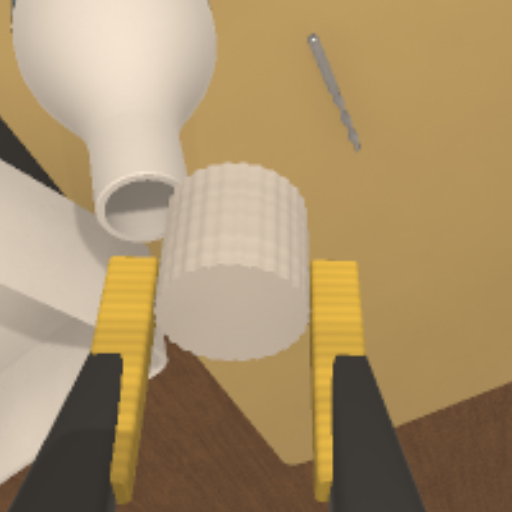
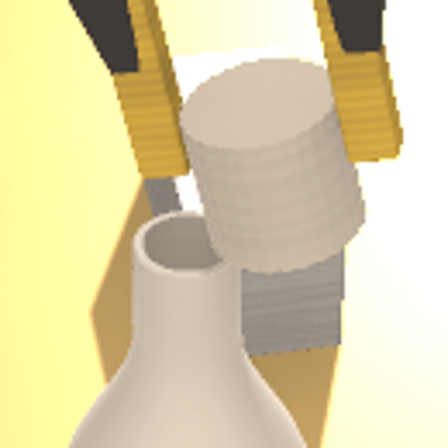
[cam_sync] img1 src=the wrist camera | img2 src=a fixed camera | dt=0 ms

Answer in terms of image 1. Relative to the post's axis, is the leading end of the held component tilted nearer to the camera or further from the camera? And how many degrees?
further, 2°

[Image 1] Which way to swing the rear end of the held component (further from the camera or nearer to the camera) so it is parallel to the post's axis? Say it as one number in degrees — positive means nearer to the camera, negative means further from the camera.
-2

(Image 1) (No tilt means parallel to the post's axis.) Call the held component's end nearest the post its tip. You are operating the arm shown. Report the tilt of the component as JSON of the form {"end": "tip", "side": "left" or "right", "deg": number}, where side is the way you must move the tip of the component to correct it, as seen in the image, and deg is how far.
{"end": "tip", "side": "left", "deg": 13}

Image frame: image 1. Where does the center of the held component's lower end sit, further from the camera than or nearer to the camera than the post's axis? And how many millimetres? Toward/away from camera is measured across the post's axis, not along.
further, 0.7 mm
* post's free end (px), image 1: (145, 209)
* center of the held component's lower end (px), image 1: (238, 215)
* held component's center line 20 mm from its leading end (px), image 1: (233, 301)
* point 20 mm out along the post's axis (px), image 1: (159, 293)
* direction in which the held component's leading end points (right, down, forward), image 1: [-0.04, -0.73, 0.68]
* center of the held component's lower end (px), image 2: (288, 223)
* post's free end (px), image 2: (187, 242)
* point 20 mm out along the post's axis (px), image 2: (187, 140)
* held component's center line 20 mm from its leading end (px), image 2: (262, 118)
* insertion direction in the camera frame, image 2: [-0.04, 0.82, 0.58]
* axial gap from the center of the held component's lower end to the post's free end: 5.4 mm
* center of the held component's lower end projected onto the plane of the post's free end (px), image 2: (287, 250)
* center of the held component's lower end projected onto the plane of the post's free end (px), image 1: (232, 195)

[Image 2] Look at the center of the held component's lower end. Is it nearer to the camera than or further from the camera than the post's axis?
nearer

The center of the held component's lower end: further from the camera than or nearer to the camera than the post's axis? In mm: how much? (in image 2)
nearer, 1.7 mm
